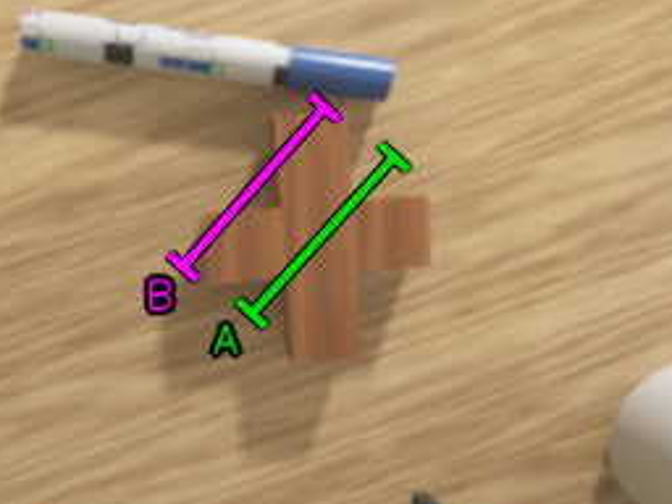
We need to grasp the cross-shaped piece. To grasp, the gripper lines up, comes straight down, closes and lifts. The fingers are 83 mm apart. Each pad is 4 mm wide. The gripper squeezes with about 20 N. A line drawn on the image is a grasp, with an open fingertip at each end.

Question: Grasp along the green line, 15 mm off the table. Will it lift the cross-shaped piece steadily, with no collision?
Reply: Yes.
